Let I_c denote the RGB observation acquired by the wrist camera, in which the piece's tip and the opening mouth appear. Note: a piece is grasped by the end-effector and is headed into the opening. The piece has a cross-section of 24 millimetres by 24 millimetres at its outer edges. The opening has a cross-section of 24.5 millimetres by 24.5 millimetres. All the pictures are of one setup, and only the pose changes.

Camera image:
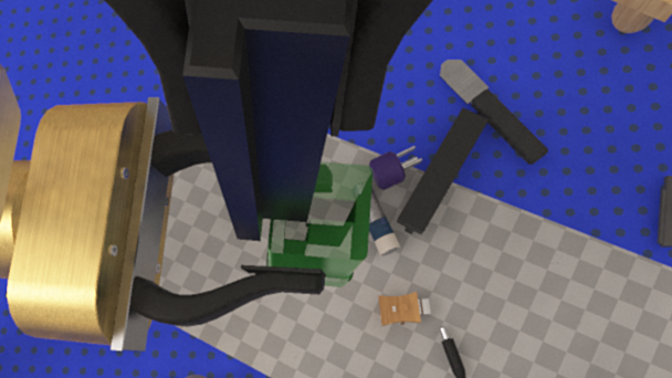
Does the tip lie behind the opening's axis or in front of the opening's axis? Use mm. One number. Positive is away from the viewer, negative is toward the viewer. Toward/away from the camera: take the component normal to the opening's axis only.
-3.5
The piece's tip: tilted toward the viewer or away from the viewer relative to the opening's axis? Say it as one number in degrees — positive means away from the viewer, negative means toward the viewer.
0
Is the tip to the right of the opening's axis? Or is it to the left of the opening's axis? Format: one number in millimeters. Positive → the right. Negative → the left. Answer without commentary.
-16.4

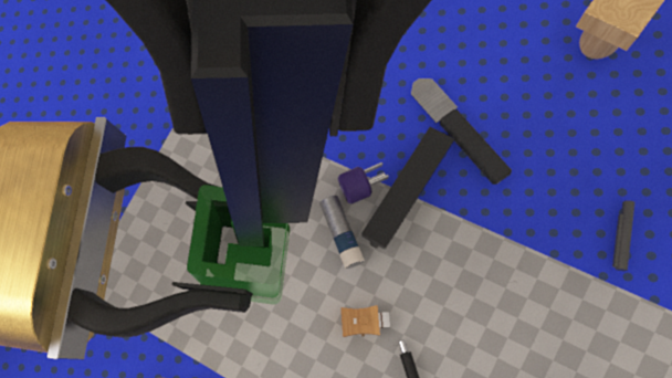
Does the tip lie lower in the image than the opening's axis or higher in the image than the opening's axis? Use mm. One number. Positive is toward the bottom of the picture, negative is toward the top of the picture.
-4.0
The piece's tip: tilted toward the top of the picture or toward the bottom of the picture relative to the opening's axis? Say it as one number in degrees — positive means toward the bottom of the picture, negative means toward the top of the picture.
1
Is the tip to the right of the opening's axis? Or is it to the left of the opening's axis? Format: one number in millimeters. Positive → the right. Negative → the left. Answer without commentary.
13.5

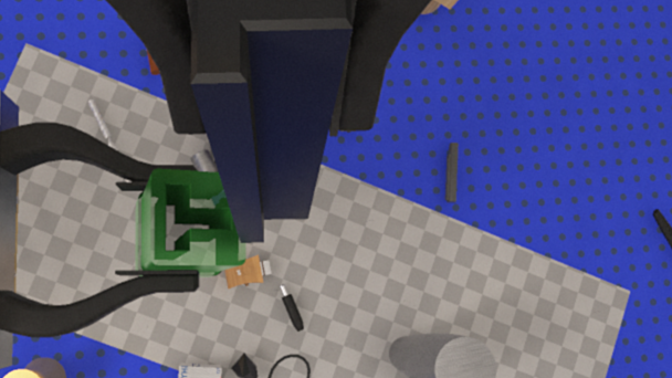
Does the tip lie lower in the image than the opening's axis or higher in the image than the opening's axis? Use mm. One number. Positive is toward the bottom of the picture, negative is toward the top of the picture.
-1.5
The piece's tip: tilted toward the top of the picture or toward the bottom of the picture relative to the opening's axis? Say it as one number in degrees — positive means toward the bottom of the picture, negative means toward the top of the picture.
6
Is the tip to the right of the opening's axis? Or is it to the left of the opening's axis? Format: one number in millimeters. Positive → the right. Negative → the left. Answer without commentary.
24.3

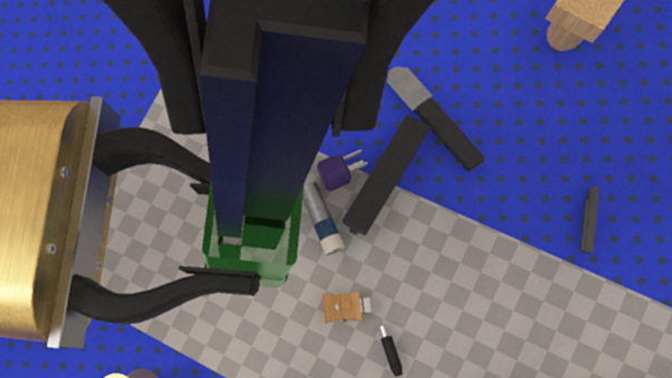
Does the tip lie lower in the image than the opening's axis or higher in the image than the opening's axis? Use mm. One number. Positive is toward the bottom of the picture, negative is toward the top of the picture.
-0.2
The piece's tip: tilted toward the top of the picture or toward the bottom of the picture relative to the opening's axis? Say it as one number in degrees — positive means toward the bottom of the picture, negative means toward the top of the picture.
0
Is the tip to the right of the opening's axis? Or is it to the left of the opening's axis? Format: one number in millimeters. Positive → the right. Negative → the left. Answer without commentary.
0.0

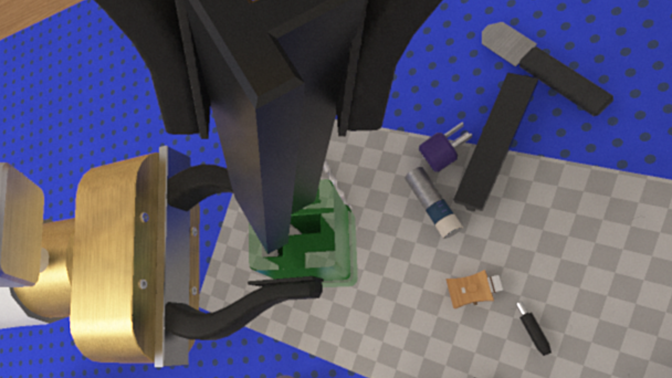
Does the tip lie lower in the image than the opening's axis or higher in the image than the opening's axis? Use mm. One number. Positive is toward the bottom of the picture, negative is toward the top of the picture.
0.0
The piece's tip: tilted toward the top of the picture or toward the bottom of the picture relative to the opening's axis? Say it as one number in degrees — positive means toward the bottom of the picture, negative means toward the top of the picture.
1
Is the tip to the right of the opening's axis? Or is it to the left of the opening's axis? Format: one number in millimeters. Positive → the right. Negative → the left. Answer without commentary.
2.2

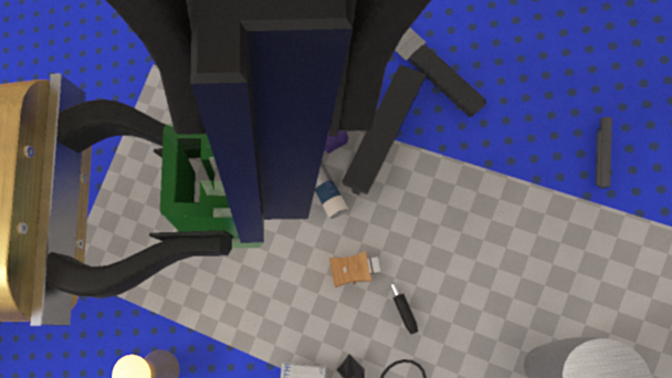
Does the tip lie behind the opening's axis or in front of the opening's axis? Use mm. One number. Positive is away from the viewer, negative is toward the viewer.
-21.0
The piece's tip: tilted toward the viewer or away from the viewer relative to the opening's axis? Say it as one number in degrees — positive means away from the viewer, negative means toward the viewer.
-3
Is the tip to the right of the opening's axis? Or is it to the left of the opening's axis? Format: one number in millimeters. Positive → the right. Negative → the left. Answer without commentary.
19.4

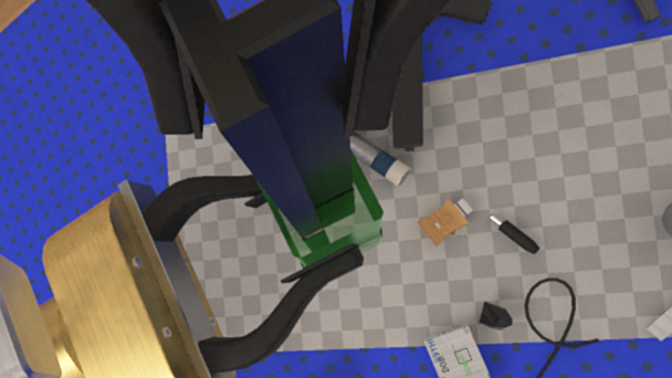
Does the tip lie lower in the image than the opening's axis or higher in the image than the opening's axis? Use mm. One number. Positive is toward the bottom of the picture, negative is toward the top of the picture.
0.1
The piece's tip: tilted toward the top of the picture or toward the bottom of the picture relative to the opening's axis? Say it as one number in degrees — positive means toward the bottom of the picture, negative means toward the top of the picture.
0
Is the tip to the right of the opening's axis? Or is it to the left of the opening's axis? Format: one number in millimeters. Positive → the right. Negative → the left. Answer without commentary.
0.1

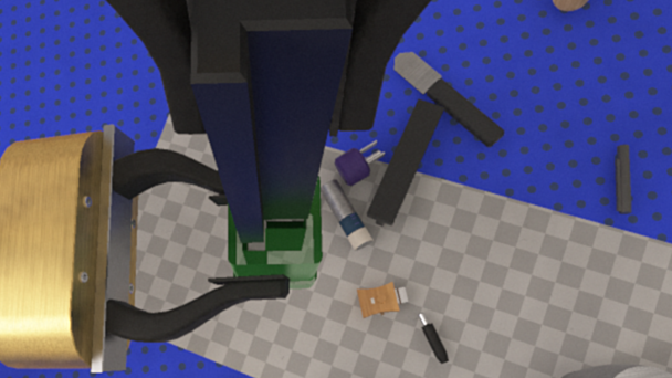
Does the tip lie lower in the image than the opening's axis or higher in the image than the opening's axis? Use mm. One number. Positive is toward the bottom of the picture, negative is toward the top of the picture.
0.0
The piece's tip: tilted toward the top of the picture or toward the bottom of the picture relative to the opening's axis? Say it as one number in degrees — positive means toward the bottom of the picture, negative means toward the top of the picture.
0
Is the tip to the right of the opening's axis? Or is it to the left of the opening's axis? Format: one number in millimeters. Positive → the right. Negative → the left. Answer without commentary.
0.0
